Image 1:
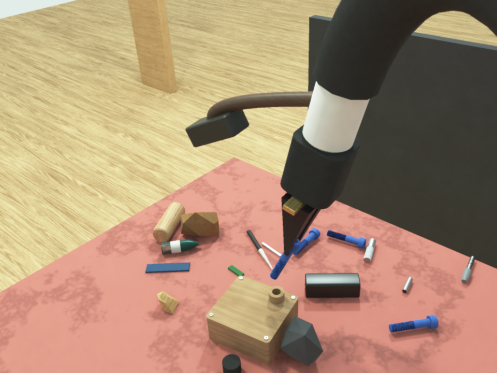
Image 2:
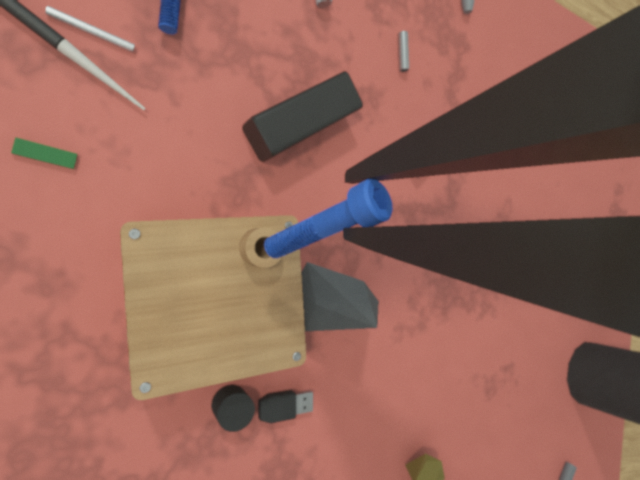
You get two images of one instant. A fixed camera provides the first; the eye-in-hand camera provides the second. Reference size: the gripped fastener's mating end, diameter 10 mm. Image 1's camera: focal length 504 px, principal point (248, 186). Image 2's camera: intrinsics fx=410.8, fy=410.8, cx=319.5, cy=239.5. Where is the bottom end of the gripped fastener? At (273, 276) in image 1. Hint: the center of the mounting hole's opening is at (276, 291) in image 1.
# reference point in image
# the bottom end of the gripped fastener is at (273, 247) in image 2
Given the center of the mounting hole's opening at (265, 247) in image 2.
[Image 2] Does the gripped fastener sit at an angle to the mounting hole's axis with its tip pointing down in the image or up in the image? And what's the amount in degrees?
down, 19°
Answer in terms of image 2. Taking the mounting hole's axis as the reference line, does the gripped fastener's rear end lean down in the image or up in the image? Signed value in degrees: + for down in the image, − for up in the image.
-19
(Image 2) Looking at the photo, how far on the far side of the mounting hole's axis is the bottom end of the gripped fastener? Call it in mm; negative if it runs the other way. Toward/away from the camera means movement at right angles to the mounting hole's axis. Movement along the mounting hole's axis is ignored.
-3.9
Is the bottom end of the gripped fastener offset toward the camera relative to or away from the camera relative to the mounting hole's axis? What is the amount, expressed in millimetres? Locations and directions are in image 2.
toward, 3.9 mm
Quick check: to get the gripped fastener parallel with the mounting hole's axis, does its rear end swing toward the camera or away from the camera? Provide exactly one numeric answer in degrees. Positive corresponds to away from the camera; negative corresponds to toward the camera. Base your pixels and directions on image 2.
-21
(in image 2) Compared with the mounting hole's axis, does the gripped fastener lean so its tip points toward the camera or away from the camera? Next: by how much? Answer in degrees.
toward, 21°
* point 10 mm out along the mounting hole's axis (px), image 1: (276, 285)
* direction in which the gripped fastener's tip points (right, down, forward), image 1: [-0.41, 0.79, 0.45]
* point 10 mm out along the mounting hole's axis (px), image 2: (272, 247)
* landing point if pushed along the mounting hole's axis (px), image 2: (257, 247)
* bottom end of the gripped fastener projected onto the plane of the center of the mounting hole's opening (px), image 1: (273, 290)
